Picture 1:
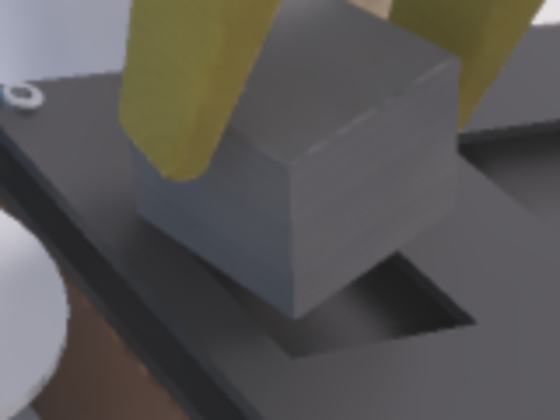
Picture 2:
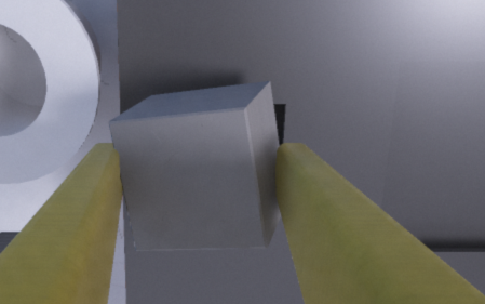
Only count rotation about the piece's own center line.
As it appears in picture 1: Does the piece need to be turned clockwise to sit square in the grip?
yes
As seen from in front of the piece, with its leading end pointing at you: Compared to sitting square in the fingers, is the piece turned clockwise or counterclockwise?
clockwise
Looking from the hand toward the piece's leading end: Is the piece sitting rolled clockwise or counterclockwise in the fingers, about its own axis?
counterclockwise
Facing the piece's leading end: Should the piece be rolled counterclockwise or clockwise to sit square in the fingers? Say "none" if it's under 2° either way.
counterclockwise
